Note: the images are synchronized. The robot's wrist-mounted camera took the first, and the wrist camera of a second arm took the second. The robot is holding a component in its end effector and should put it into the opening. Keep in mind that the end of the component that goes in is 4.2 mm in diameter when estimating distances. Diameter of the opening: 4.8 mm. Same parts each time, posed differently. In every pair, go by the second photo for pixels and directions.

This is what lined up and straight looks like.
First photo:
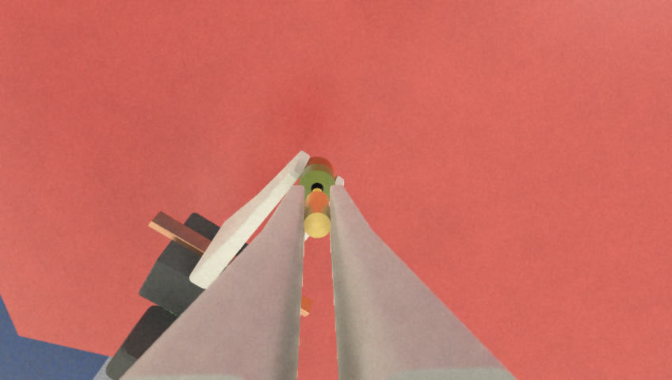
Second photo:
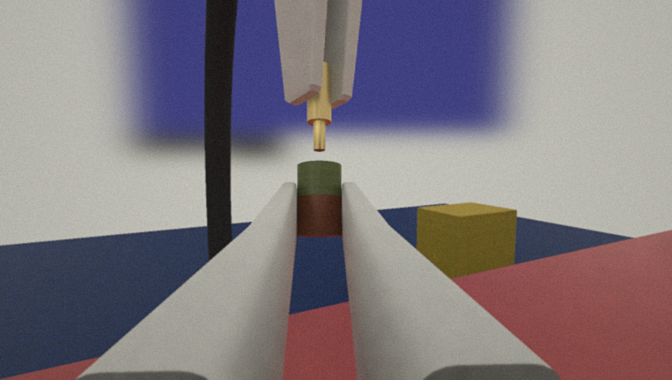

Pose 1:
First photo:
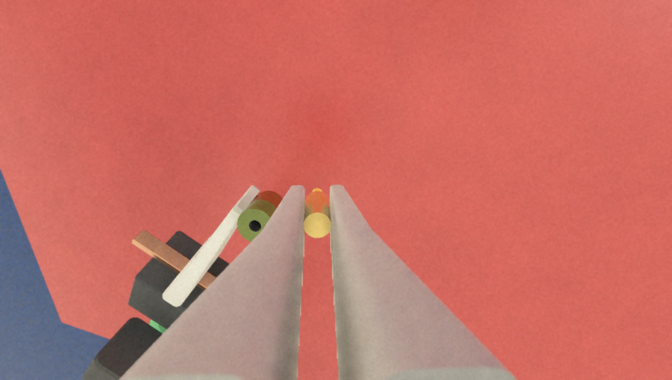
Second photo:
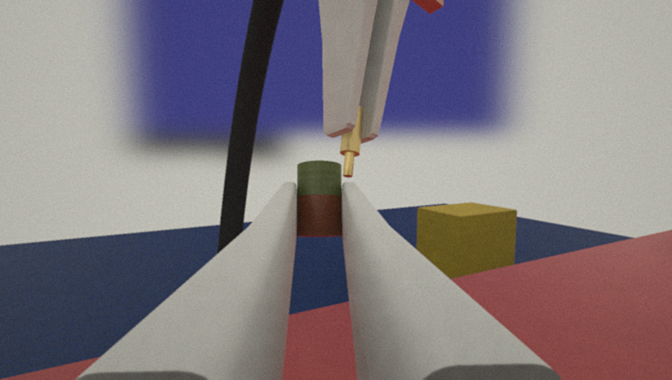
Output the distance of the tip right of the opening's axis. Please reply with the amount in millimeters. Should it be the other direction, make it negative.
11
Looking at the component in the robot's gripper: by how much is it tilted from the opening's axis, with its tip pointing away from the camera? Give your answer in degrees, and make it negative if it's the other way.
-4
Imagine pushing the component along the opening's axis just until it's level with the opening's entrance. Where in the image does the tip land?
(347, 181)

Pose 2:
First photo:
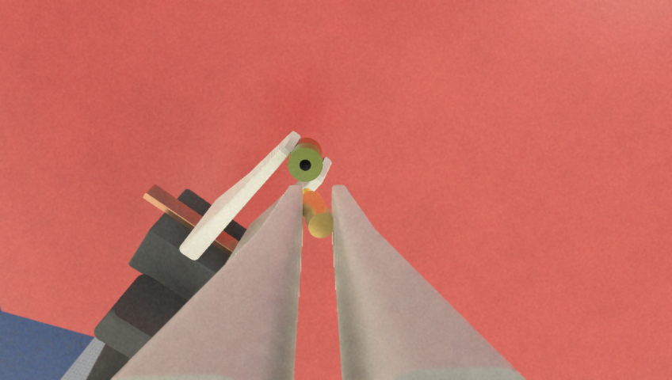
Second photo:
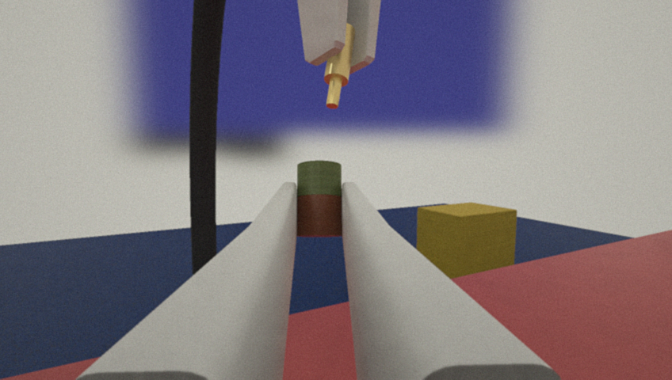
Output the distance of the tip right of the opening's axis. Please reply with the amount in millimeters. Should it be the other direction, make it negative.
4
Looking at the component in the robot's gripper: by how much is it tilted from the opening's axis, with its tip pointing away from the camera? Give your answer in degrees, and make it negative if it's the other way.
-6
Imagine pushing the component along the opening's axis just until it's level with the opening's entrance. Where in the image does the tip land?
(332, 163)

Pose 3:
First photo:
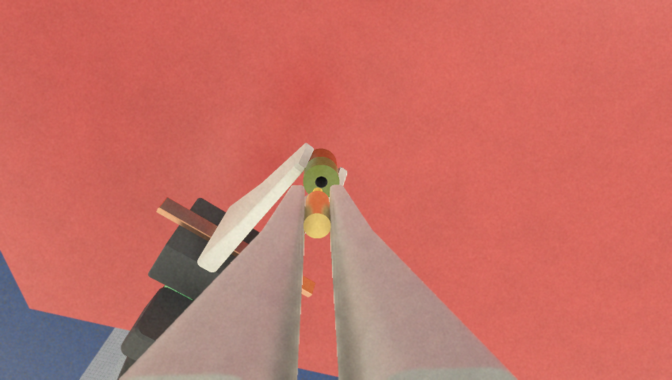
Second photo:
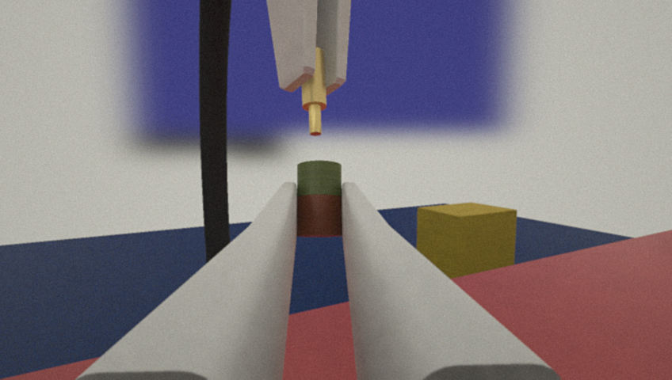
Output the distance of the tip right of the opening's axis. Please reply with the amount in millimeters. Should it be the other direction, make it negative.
-1
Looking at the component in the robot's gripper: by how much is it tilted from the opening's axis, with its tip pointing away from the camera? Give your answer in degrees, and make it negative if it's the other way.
-2
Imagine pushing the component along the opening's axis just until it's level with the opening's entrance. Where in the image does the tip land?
(315, 165)

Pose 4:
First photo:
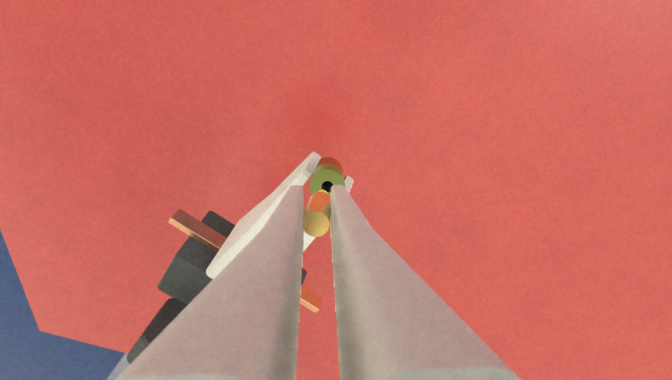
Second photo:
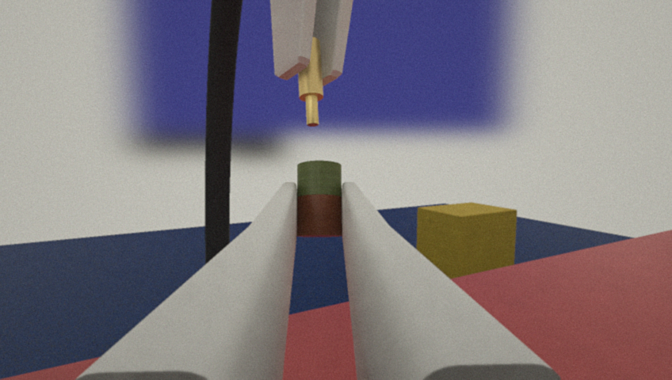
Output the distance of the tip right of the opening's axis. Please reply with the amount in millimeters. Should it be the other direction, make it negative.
-2
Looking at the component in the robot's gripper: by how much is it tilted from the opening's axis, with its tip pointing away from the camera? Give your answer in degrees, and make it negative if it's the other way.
1
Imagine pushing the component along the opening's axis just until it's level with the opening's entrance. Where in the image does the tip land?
(312, 165)
